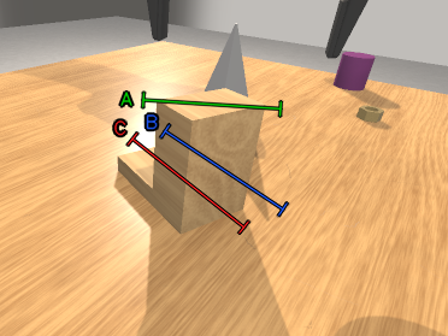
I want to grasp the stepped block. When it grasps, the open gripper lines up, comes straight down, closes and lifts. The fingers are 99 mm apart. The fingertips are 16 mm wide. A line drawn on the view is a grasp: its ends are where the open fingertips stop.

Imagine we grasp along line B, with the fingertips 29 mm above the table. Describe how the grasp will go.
It's held firmly, and lifts cleanly.
